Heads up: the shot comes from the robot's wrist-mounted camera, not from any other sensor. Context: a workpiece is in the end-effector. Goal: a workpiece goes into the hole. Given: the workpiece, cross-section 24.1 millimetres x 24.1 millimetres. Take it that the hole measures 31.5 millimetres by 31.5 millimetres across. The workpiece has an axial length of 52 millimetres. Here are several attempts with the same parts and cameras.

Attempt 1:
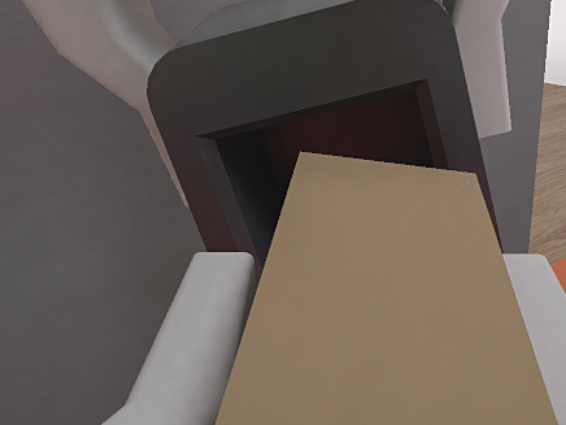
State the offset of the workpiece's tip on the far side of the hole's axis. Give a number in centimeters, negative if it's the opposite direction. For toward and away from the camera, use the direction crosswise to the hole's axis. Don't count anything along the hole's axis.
0.0
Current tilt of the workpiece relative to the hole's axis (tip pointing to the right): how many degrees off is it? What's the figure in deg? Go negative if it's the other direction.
+2
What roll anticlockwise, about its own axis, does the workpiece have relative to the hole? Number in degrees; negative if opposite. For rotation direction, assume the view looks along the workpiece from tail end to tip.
-22
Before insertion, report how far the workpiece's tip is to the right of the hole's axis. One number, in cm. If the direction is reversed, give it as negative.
+0.5
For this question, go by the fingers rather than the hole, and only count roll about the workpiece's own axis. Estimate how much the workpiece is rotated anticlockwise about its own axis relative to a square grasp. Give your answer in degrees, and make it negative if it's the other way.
-6
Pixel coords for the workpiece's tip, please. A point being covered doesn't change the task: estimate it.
(376, 235)
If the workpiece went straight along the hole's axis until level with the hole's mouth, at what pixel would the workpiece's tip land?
(375, 211)

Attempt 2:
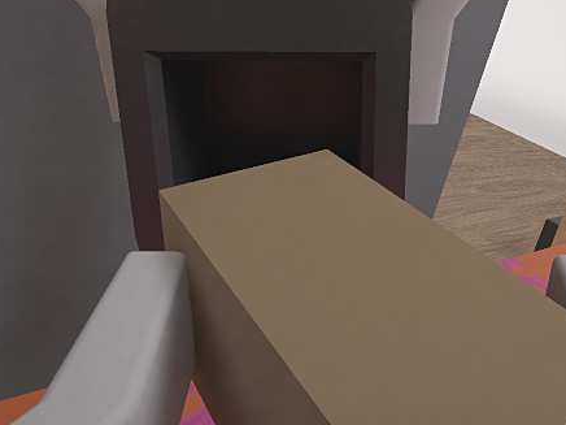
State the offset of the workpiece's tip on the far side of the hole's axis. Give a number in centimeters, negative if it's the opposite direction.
+0.5
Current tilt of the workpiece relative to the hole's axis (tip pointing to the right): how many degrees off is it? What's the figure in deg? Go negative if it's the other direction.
-30
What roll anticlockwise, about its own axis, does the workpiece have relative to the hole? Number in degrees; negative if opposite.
0
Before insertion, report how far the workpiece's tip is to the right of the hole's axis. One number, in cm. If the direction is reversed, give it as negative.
+0.1
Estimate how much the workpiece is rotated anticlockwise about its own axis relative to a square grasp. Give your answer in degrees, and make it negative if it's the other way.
0
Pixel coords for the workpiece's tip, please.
(250, 244)
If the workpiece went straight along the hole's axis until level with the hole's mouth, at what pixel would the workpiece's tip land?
(265, 188)
